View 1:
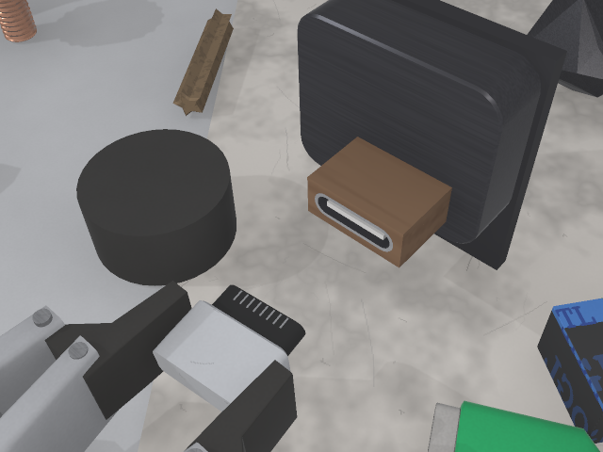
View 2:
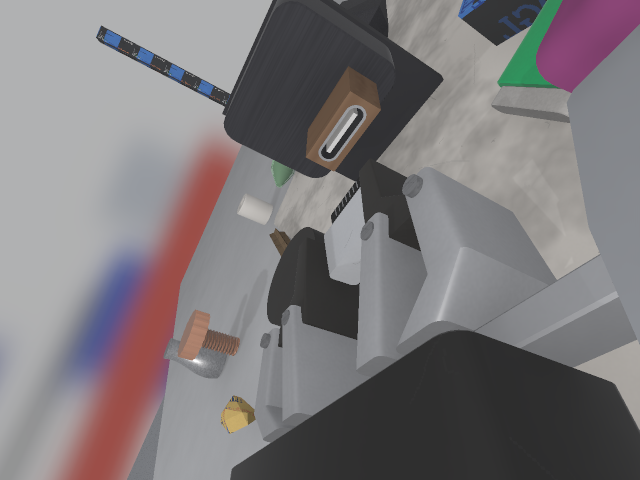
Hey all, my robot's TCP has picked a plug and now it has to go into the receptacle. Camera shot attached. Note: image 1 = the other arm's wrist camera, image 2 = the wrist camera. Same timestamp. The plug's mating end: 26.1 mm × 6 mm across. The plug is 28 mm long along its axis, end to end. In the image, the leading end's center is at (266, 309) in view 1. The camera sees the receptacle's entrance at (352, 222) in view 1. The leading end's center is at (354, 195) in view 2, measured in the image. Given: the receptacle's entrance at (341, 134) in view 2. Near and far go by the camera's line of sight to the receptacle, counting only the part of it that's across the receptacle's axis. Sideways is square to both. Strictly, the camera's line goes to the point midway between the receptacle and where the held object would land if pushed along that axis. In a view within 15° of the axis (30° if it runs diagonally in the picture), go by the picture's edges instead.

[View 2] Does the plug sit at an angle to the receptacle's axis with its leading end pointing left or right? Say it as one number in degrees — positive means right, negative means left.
-6
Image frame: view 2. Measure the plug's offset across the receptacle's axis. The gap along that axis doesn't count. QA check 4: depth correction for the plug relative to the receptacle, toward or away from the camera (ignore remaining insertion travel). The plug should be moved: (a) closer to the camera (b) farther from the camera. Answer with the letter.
a
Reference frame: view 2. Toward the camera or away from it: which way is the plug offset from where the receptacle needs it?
Away
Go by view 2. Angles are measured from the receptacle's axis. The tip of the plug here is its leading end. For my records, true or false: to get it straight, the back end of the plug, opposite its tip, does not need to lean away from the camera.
False
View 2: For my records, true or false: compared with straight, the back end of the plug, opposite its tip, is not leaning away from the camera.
True
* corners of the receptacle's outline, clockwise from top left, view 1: (318, 193), (389, 236), (388, 251), (318, 208)
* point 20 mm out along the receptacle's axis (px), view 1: (306, 262)
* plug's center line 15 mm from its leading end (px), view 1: (231, 350)
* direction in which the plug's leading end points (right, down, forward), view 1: [0.59, -0.65, 0.48]
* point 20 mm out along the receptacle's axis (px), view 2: (342, 162)
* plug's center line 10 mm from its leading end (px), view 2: (358, 213)
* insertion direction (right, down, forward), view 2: [0.02, -0.71, 0.70]
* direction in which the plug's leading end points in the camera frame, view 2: [-0.09, -0.67, 0.73]
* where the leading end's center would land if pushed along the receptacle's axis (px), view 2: (350, 140)
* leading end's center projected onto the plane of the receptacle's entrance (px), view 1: (351, 232)
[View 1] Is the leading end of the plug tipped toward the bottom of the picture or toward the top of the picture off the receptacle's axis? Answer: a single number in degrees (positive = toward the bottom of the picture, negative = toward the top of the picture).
-7
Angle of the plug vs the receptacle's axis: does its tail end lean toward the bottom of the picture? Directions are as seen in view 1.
yes
